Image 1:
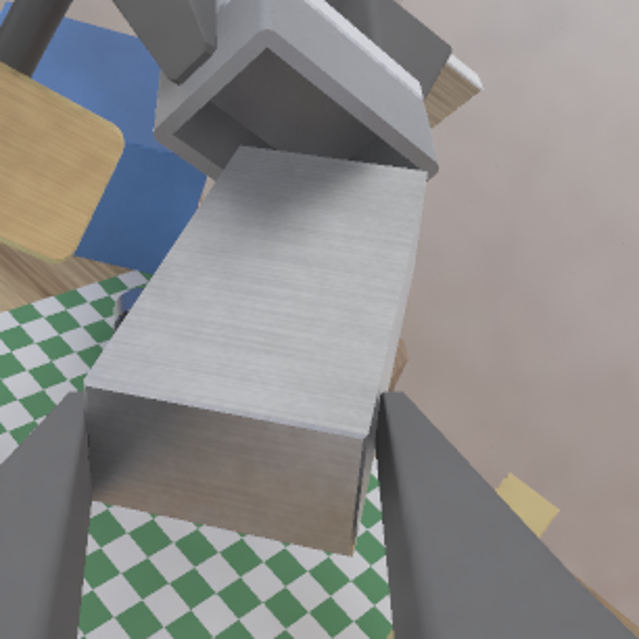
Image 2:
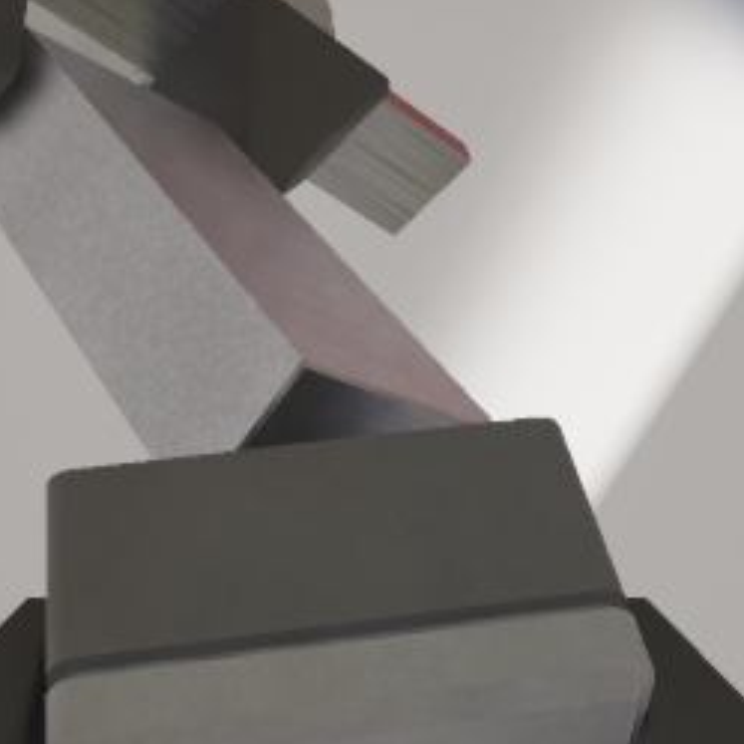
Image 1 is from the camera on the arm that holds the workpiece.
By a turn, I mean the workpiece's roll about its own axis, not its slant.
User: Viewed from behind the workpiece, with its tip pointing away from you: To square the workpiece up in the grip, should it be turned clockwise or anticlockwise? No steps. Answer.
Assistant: anticlockwise
